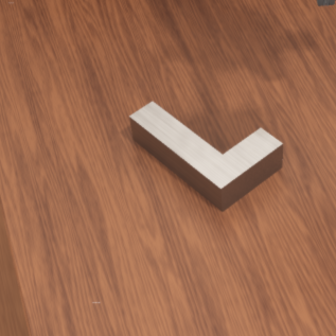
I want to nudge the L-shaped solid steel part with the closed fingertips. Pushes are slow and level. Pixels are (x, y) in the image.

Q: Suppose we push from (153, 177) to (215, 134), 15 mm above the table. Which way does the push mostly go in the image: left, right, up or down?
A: right

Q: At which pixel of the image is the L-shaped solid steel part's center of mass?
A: (204, 156)

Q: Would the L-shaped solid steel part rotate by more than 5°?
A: Yes.
